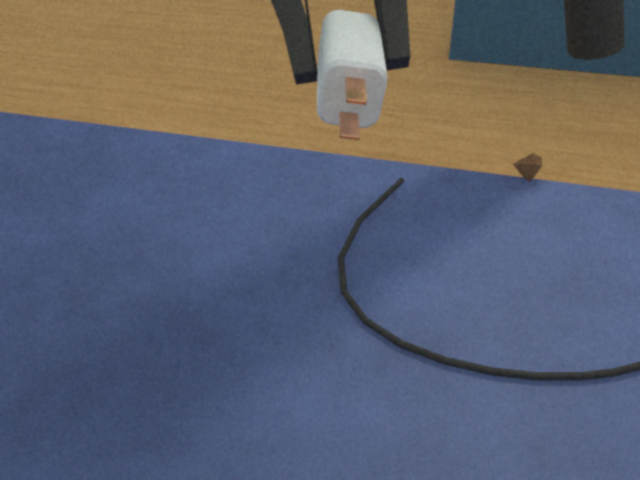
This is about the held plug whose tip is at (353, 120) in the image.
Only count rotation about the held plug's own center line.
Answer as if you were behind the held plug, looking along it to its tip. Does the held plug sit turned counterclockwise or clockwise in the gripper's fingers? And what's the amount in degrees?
Counterclockwise, 16°
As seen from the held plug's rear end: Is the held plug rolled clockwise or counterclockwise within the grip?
Counterclockwise
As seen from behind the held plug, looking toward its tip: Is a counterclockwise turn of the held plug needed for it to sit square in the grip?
No
